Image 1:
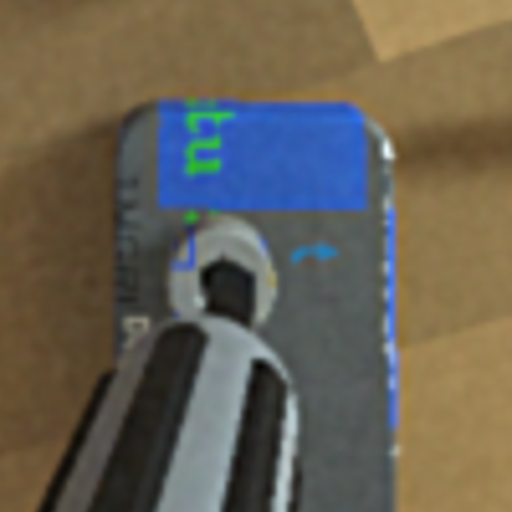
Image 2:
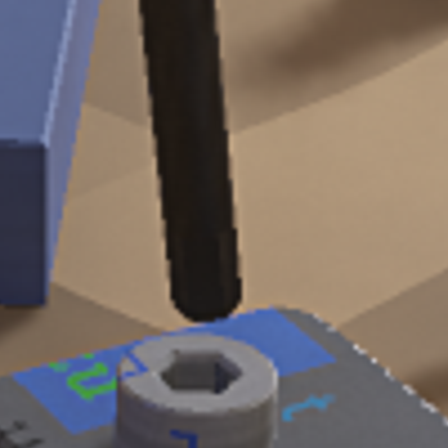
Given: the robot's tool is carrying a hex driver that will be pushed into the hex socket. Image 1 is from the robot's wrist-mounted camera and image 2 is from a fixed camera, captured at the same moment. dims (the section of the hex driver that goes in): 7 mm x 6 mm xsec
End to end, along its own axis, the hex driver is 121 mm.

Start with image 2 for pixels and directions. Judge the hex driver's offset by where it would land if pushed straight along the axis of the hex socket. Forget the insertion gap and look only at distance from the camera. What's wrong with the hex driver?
Too far from the camera.
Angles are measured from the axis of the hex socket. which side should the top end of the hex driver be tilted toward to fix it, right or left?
right
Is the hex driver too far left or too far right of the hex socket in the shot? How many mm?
Right, 0.8 mm
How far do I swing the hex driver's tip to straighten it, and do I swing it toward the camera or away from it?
4.3°, toward the camera
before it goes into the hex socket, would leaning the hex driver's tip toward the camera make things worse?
no
